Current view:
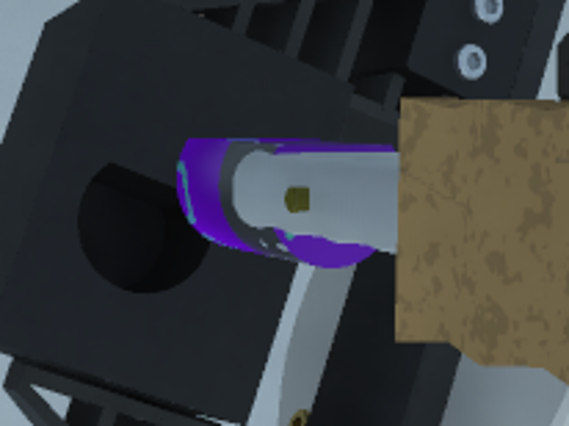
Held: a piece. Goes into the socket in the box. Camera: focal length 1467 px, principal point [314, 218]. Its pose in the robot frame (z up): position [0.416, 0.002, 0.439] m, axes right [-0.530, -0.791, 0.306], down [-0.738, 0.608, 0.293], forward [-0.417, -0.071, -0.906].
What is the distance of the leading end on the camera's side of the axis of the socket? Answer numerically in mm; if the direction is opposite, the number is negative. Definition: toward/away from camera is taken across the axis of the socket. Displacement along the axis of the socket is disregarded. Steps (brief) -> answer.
Leading end at [237, 177], socket at [146, 222]
Gap along the axis ≈ 20.6 mm
Pushed straight in, it lands at [170, 189]
Its miss has a component of 28.8 px further from the camera
Scale that way ≈ 8.45 px/mm
Offset = 28.8 / 8.45 = 3.4 mm
=> -3.4
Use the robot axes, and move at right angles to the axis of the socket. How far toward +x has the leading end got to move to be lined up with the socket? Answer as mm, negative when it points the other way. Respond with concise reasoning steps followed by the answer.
Move toward the bottom of the picture ≈ 3.3 mm, along [-0.82, 0.49, 0.31]
Move further from the camera ≈ -3.4 mm, along [-0.55, -0.83, -0.15]
x: 3.3 × -0.82 + -3.4 × -0.55 = -0.8 mm
=> -0.8
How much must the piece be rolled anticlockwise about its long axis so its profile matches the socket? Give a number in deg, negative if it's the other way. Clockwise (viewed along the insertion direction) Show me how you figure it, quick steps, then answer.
Across its leading end, its midline runs from [237, 229] to [238, 125]
Matched to the socket, that would run from [219, 226] to [255, 129]
So it's rolled about 22° anticlockwise
=> -22
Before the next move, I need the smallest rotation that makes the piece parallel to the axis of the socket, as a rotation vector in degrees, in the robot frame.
[1, 7, 2]
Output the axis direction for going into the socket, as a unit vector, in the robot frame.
[-0.19, 0.29, -0.94]
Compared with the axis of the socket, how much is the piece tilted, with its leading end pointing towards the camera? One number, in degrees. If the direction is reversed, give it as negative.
3
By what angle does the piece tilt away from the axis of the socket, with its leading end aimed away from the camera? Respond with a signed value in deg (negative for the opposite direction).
-3
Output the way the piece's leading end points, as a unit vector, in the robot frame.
[-0.05, 0.27, -0.96]
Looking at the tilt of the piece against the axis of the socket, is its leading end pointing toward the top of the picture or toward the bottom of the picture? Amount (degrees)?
7 degrees up
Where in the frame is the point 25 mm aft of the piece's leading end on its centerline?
[364, 193]
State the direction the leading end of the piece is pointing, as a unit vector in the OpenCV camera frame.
[-0.48, -0.08, 0.87]
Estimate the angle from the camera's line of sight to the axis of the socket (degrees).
18
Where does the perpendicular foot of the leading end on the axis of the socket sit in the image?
[211, 215]
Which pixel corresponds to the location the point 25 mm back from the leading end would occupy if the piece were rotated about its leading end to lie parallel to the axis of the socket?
[346, 158]
